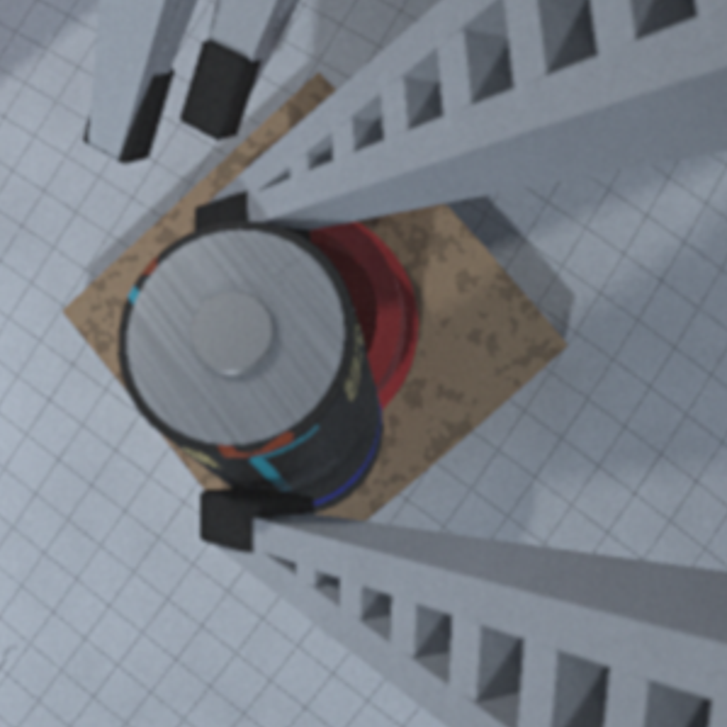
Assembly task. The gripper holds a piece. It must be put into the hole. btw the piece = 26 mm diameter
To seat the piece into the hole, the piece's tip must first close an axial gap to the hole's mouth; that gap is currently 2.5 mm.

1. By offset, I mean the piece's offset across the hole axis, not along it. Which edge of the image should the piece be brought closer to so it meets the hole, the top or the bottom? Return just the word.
top

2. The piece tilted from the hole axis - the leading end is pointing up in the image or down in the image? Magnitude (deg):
11° down

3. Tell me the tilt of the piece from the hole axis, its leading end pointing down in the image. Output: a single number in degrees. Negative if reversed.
11

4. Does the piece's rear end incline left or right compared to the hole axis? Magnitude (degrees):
1° right
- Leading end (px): (297, 428)
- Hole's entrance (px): (289, 314)
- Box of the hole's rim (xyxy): [203, 226, 377, 404]
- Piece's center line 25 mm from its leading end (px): (271, 389)
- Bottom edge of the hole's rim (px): (290, 404)
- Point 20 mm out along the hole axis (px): (265, 299)
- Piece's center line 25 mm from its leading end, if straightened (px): (268, 428)
